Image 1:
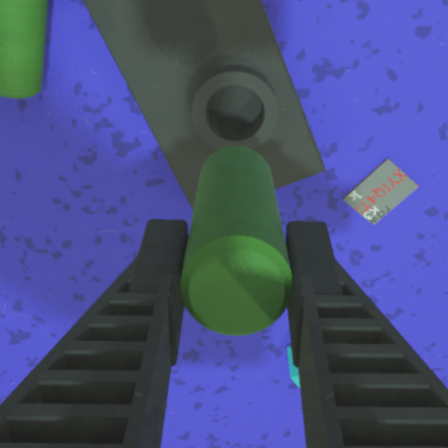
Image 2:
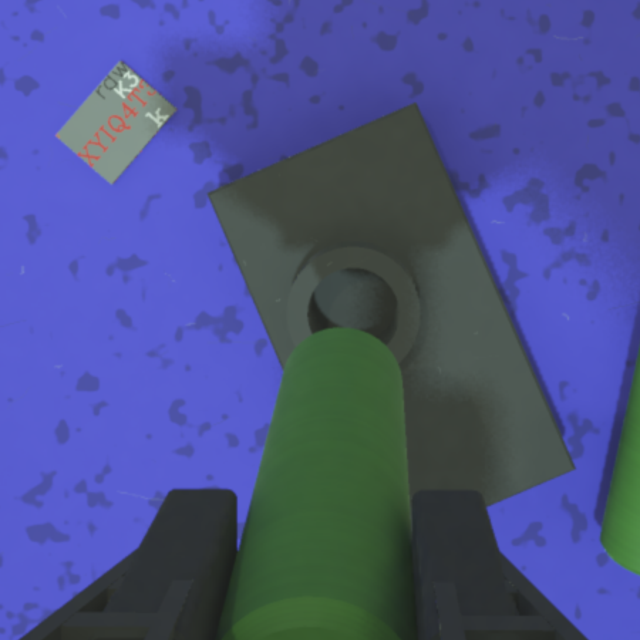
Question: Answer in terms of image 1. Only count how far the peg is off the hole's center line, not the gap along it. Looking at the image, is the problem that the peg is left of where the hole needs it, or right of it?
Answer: It's right of it.
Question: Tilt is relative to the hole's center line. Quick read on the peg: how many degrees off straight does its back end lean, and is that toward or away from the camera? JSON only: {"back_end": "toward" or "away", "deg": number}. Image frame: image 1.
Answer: {"back_end": "toward", "deg": 8.7}
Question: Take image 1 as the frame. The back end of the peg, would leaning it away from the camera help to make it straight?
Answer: Yes
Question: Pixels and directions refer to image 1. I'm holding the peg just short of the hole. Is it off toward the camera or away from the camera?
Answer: It's off away from the camera.
